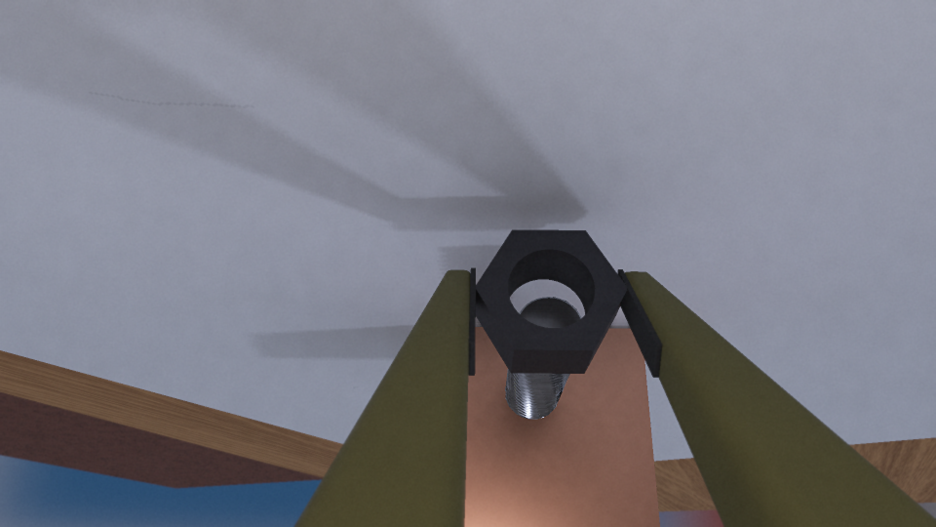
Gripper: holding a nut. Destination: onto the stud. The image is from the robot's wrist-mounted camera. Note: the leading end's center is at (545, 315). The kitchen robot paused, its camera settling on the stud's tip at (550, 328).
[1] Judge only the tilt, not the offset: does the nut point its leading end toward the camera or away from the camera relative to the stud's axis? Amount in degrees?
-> Toward, 2.3 deg

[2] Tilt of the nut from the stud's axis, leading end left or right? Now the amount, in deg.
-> Right, 0.6 deg

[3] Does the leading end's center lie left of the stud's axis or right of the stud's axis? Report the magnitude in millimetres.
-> Left, 1.3 mm

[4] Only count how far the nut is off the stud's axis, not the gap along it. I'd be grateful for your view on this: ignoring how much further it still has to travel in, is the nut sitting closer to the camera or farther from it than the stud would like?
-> closer

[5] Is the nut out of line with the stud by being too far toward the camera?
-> Yes

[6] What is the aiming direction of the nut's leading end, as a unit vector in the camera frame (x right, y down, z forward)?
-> [0.01, 0.46, 0.89]

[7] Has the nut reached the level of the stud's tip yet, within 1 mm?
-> No

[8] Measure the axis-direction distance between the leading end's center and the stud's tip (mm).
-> 6.7 mm

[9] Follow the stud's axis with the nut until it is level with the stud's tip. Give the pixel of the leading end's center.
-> (541, 330)

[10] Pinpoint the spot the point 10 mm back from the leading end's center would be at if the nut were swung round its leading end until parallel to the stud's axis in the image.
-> (551, 290)
